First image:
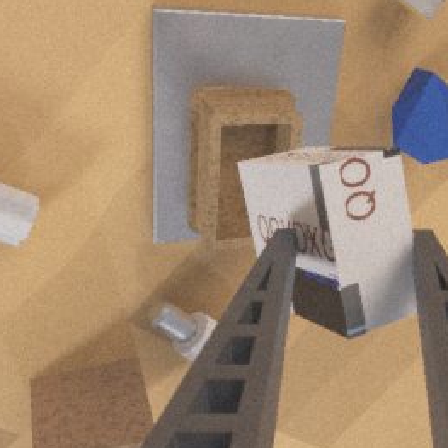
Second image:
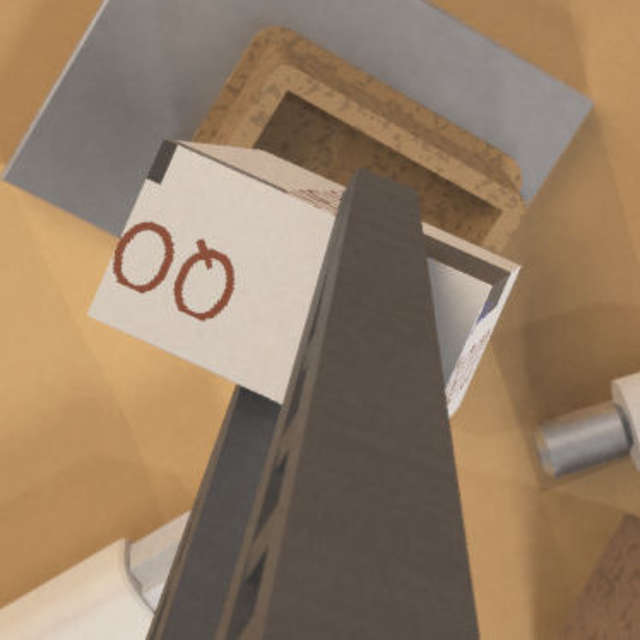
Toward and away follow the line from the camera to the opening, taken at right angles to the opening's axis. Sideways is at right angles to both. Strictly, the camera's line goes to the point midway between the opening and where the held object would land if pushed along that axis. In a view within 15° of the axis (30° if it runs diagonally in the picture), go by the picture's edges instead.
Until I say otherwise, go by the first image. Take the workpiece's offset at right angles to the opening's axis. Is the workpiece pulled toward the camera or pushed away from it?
pulled
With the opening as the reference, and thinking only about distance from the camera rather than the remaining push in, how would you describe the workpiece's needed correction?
Further from the camera
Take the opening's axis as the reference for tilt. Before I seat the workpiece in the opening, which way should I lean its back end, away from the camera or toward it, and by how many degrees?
Away from the camera, by 17 degrees.
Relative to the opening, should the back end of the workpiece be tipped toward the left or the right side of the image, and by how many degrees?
Toward the left side, 18 degrees
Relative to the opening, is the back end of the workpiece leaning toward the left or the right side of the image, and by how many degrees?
Toward the right side, 18 degrees
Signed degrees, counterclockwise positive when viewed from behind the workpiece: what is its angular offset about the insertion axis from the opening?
+8
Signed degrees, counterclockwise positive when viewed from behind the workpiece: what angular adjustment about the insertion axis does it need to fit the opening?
-8
